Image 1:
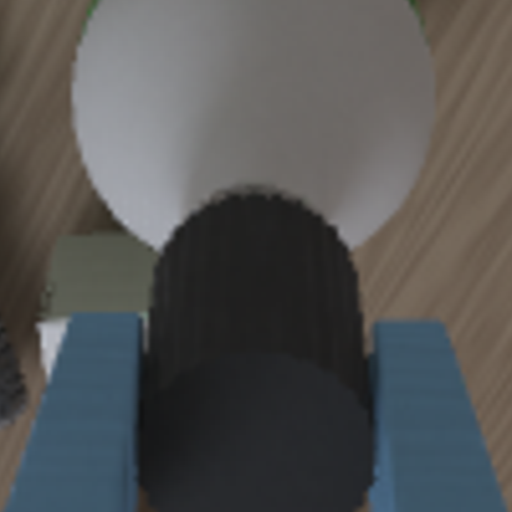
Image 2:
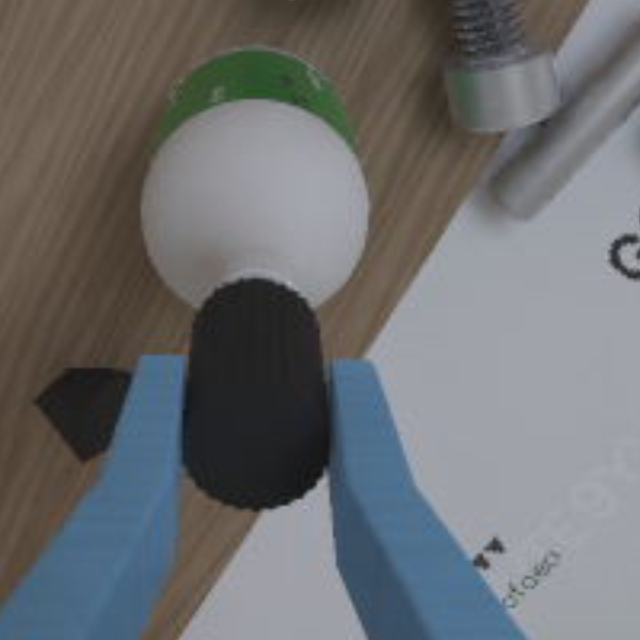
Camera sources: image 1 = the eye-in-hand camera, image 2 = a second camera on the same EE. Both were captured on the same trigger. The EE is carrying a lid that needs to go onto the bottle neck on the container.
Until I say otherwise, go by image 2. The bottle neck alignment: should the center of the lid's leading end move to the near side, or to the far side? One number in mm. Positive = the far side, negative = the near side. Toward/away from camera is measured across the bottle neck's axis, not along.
0

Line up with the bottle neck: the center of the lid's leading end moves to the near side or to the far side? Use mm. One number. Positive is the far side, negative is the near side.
0

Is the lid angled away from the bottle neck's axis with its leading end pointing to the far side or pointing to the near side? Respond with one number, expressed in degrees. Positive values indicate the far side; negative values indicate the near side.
0
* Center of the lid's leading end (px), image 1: (255, 287)
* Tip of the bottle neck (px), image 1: (255, 254)
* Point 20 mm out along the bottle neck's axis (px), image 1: (255, 346)
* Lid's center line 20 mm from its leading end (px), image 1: (255, 387)
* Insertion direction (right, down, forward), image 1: [0.03, -0.48, 0.88]
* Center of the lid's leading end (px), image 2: (255, 336)
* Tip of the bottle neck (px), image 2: (255, 314)
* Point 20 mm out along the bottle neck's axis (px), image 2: (255, 374)
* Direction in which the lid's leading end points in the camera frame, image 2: [0.03, -0.50, 0.86]
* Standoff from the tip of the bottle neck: 8 mm
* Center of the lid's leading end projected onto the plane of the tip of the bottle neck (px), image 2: (255, 314)
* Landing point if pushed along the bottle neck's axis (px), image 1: (255, 254)
